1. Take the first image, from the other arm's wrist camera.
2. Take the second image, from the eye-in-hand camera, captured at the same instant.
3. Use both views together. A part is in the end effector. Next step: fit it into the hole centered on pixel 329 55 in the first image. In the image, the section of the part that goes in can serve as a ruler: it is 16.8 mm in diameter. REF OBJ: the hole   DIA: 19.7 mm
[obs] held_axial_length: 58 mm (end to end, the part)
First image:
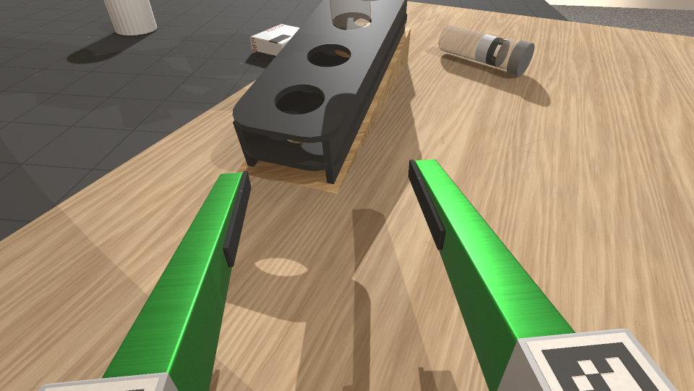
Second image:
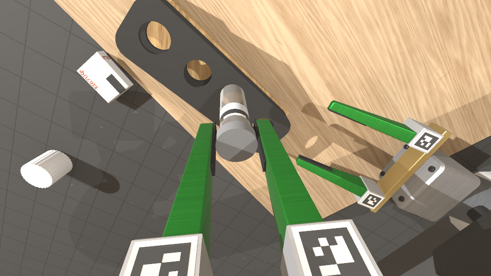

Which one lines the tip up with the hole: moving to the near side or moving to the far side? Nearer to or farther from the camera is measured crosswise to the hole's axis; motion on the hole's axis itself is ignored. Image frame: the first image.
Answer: near side
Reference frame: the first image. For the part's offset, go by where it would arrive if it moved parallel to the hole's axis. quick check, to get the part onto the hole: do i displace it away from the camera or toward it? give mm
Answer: toward the camera, 5.3 mm
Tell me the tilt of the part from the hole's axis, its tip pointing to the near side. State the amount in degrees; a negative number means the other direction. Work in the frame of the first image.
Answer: -1
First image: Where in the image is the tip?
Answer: (351, 20)
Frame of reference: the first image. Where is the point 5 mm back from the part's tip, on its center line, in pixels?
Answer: (350, 8)
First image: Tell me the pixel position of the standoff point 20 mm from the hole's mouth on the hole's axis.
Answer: (325, 8)
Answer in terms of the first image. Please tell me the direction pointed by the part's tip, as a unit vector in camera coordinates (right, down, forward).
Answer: [0.07, 0.63, 0.77]
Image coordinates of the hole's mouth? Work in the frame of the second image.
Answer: (233, 103)
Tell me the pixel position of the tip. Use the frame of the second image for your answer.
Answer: (232, 95)
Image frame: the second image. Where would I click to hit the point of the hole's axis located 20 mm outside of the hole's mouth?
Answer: (234, 115)
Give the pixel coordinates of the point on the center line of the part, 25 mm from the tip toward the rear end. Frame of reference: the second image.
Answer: (233, 112)
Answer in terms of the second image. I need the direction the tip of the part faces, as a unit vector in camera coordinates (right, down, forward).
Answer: [-0.09, -0.58, 0.81]
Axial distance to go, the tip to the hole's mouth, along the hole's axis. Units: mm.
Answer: 12.1 mm
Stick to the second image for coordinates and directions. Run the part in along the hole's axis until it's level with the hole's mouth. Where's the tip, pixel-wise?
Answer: (231, 89)
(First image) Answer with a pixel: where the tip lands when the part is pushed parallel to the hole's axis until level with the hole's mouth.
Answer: (352, 47)
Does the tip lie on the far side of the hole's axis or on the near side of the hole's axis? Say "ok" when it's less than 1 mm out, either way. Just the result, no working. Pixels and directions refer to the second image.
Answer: near side
